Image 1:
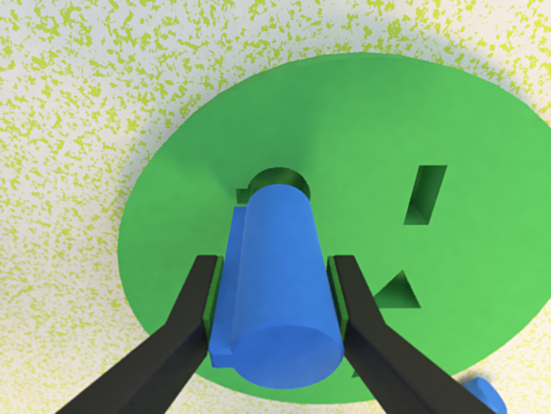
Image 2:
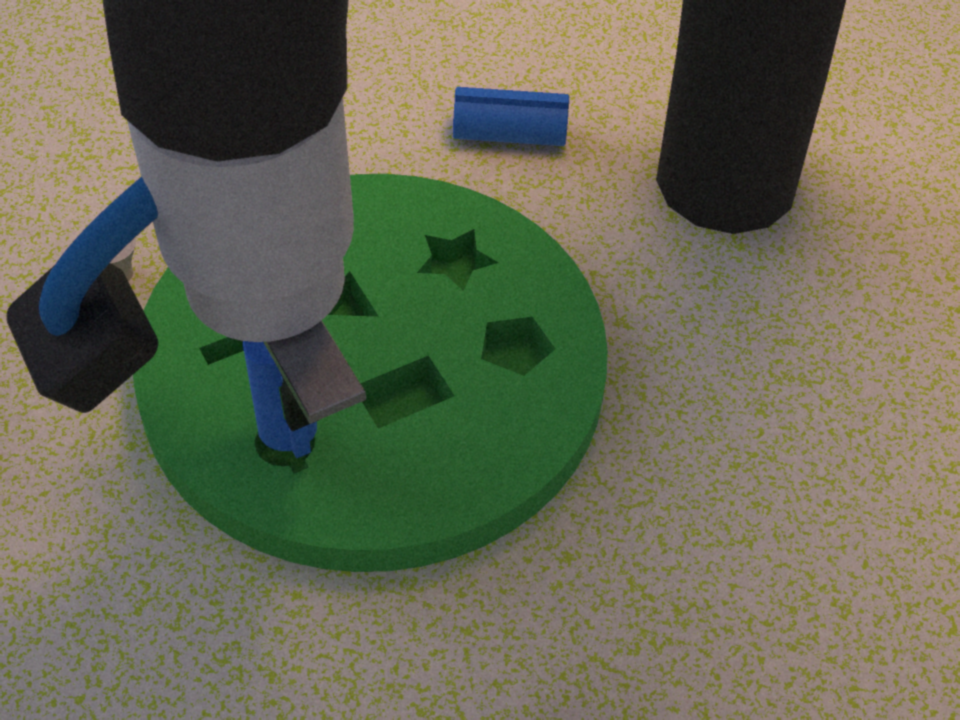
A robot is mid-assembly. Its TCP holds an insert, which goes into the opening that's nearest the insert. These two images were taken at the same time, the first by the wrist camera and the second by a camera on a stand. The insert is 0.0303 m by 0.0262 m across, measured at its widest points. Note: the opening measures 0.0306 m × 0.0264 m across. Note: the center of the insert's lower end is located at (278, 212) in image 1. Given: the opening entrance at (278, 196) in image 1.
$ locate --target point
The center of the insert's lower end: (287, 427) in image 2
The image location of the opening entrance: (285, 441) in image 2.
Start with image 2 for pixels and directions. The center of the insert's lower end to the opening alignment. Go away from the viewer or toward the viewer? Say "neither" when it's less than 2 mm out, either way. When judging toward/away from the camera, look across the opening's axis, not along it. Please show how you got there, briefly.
Image 2: tip at (287, 427), opening at (285, 441)
Image 1: tip at (278, 212), opening at (278, 196)
Let g be the gap along the axis, d the offset away from image 2's camera, and s the offset to the right in image 2
s ≈ 2.0 mm
In image 2 it looks 5.6 mm out along the axis: 0.56 g + 0.83 d = 5.6
In image 1 it looks 0.0 mm across the axis (right is positive): 0.95 d - 0.31 s = 0.0
Solving: g = 9.0 mm, d = 0.7 mm
Answer: neither
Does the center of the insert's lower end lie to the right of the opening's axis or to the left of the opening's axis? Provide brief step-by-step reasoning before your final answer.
Tip at (287, 427), opening at (285, 441)
Gap along the axis ≈ 8.9 mm
Pushed straight in, it lands at (289, 439)
Its miss has a component of 4.4 px to the right
Scale that way ≈ 2.26 px/mm
Offset = 4.4 / 2.26 = 1.9 mm
Answer: Right
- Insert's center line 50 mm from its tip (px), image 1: (284, 318)
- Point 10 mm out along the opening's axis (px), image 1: (278, 209)
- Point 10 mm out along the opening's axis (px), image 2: (283, 428)
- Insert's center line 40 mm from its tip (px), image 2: (279, 372)
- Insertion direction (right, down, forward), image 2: [-0.03, 0.60, 0.80]
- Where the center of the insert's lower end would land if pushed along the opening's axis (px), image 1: (278, 201)
